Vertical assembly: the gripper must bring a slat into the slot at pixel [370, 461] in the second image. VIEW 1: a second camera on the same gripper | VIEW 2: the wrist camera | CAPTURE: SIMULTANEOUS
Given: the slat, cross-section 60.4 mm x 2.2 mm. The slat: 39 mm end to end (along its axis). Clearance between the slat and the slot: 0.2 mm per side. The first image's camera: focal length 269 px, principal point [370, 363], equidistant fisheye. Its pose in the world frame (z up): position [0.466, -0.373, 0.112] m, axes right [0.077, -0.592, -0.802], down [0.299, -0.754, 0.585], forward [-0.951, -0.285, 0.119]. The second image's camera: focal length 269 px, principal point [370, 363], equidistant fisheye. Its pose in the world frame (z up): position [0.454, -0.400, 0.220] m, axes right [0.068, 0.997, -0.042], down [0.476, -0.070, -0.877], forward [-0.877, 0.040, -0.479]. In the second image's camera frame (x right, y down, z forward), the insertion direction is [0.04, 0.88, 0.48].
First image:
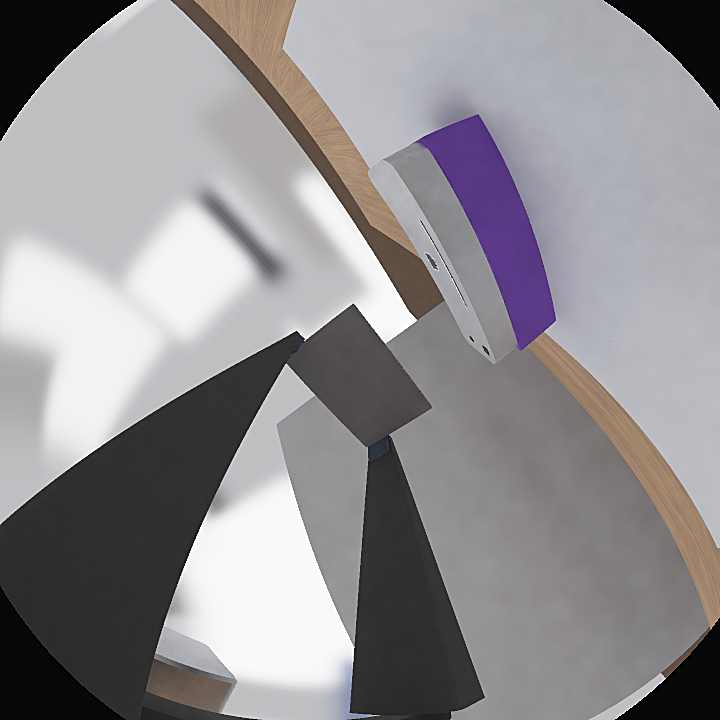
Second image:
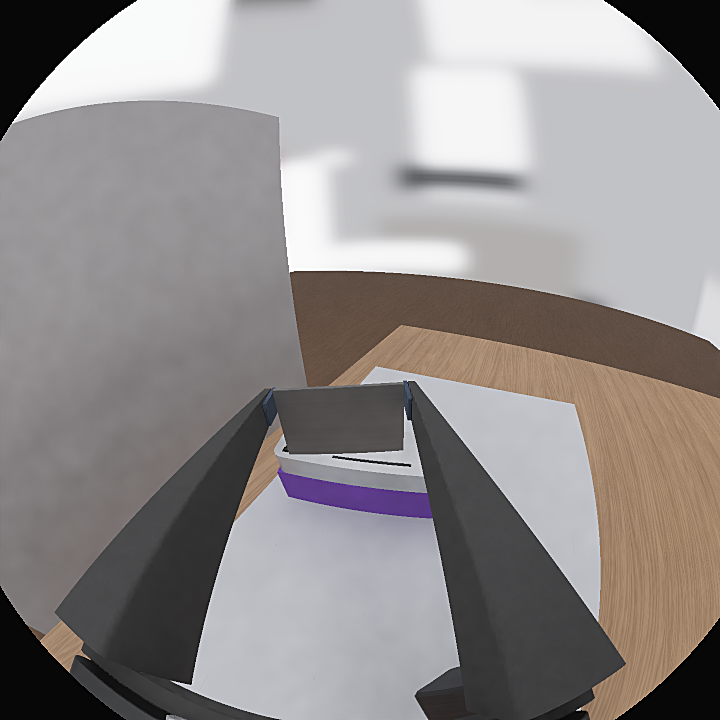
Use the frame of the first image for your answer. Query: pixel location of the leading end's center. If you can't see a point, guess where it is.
[396, 359]

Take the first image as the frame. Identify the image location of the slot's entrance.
[446, 266]

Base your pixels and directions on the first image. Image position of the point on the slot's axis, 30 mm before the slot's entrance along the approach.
[404, 296]

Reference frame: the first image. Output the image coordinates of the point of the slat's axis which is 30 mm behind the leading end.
[342, 396]

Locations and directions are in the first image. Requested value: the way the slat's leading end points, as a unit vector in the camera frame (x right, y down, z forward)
[0.80, -0.56, -0.22]

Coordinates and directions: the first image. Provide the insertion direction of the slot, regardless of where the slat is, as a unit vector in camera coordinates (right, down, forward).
[0.80, -0.59, -0.12]

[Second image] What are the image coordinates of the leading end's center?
[345, 452]

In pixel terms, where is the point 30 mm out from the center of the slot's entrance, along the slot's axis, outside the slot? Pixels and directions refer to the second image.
[369, 433]

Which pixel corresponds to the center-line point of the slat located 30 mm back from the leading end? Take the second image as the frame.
[338, 404]

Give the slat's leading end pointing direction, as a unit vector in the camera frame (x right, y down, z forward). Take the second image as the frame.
[0.05, 0.92, 0.39]

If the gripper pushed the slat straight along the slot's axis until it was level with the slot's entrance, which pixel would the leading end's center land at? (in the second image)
[353, 504]

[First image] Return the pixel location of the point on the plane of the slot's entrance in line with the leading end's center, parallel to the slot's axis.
[491, 290]

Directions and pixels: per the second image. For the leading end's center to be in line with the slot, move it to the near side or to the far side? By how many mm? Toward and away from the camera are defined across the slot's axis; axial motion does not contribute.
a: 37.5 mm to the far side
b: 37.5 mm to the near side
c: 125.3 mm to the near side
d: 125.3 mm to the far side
a

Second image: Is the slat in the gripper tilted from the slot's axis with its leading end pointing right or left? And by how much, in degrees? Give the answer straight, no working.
0°

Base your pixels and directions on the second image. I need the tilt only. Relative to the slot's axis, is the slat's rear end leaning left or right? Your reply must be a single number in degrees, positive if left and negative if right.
0

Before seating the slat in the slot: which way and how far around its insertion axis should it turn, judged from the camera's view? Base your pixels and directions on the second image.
clockwise 12°

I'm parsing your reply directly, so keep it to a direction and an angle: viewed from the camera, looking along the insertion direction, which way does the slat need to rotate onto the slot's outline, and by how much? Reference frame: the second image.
clockwise 12°

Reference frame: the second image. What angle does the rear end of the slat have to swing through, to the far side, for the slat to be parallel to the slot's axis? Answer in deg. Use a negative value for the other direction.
-6

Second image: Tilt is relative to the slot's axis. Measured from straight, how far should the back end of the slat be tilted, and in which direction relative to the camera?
6°, toward the camera
